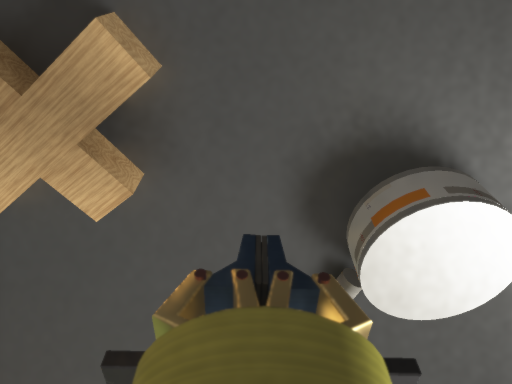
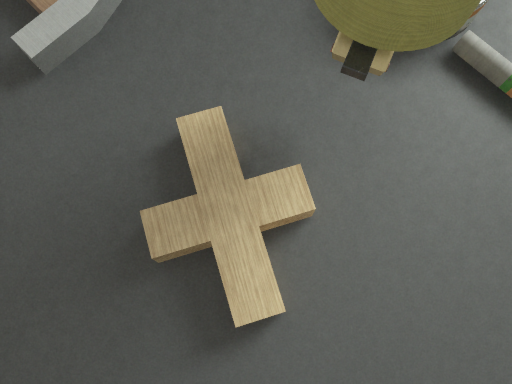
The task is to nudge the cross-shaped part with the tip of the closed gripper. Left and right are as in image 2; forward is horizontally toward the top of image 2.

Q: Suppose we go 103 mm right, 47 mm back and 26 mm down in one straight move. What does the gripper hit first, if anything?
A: Nothing
